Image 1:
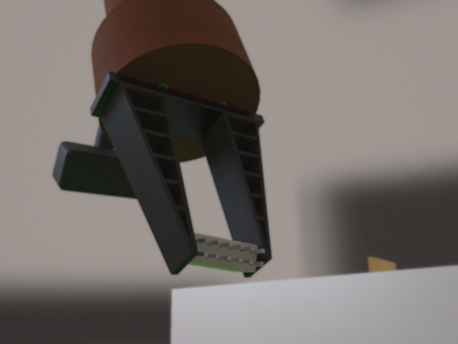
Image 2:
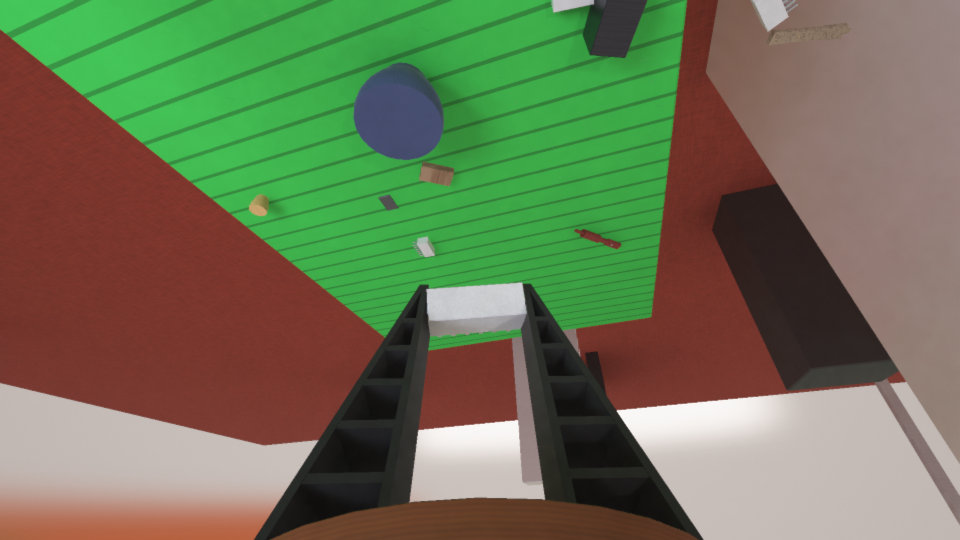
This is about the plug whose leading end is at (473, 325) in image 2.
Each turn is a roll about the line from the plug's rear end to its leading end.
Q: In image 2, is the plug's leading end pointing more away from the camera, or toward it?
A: away
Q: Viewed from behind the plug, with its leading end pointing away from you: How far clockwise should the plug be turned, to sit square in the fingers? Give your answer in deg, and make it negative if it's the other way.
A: 5
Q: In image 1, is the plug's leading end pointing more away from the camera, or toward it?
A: toward
